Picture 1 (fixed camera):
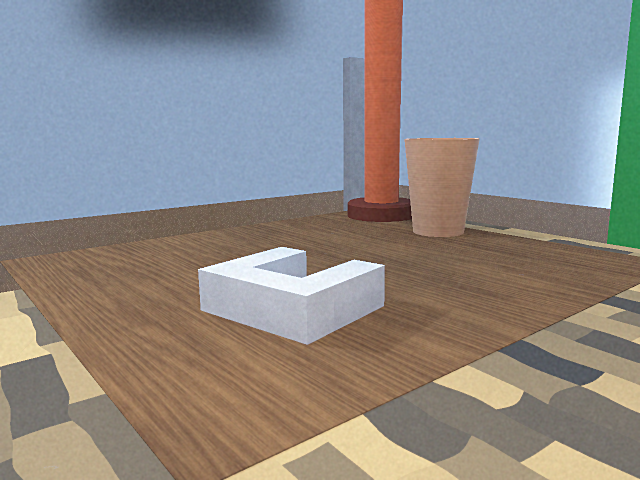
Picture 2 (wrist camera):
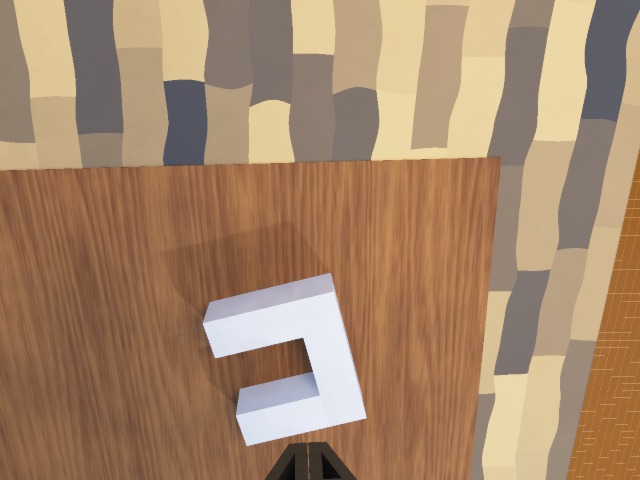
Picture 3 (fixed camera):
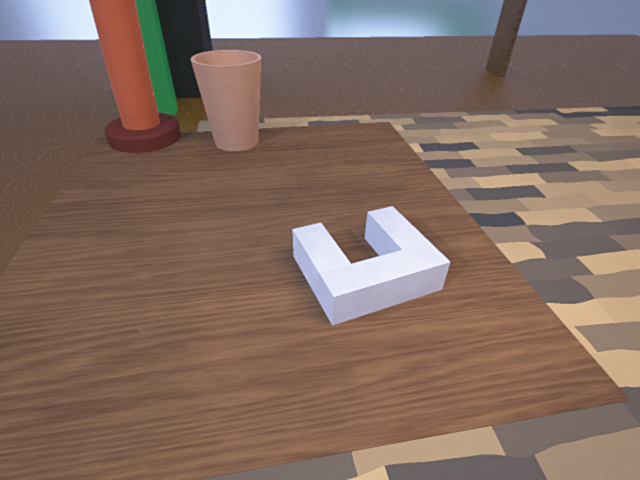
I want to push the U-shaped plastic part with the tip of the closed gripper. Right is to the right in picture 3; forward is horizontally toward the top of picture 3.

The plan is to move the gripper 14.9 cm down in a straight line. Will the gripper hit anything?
No.
